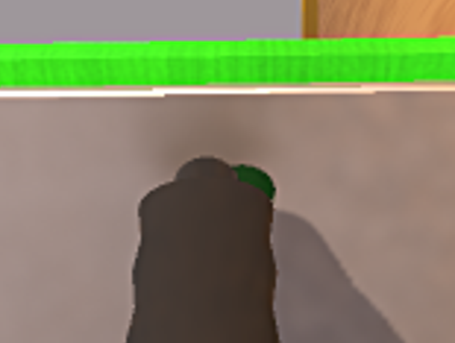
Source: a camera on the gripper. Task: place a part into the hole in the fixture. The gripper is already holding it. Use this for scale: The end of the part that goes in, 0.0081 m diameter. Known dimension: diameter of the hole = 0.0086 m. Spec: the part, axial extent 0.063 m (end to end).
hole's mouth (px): (242, 194)
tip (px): (206, 183)
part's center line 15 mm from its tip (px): (204, 254)
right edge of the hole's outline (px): (276, 194)
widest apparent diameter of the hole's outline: 68 px
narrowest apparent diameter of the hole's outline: 58 px
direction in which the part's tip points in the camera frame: [0.01, -0.62, 0.78]
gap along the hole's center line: 0.8 mm
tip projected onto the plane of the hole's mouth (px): (206, 179)
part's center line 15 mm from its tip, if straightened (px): (204, 250)
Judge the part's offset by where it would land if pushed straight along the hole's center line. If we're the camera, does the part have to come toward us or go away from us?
away from us
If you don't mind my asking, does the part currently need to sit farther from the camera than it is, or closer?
farther
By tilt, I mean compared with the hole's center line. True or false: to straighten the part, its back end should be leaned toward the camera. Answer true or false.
true
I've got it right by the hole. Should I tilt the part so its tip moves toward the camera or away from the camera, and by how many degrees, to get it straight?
Tip away from the camera, 2.1°
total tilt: 2.2°
